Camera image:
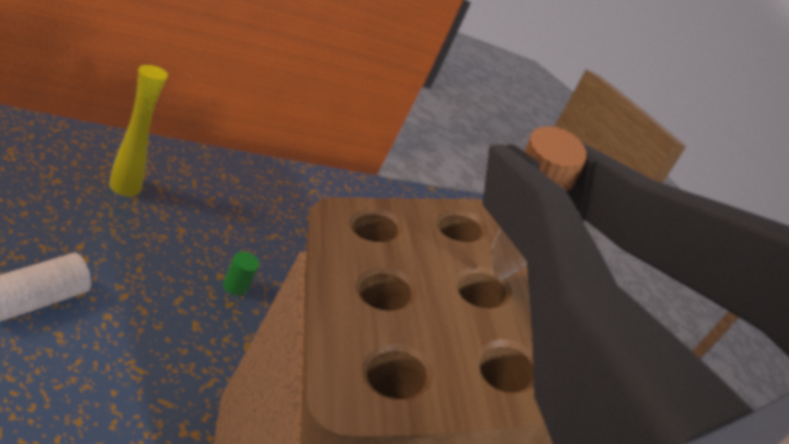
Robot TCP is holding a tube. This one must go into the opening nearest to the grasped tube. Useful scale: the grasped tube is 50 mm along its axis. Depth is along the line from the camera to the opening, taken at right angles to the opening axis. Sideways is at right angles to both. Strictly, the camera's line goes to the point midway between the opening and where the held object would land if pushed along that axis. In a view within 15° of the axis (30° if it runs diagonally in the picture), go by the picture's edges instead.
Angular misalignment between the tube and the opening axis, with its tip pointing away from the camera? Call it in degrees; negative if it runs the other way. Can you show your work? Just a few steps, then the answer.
If it were straight, the tube would be seen about 50° from end-on
It's seen about 41° from end-on
Its tail end leans 50 - 41 = 9° towards the camera, so its tip points away from the camera
Answer: +9
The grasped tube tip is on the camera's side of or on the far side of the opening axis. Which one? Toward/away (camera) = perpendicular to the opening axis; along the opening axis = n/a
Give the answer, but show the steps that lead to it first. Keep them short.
Tip at x=498, y=276, opening at x=483, y=286
Gap along the axis ≈ 3.8 mm
Pushed straight in, it lands at x=495, y=285
Its miss has a component of 5.1 px away from the camera
Scale that way ≈ 2.22 px/mm
Offset = 5.1 / 2.22 = 2.3 mm
Answer: far side
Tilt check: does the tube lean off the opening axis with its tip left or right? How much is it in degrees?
5° left
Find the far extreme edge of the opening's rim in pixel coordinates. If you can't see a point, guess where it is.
x=489, y=271
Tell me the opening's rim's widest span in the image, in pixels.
50
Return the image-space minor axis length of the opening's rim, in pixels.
34
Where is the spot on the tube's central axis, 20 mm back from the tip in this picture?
x=520, y=231
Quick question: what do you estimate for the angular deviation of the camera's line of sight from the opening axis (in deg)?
49
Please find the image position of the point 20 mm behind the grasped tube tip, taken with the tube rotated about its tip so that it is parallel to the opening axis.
x=516, y=221
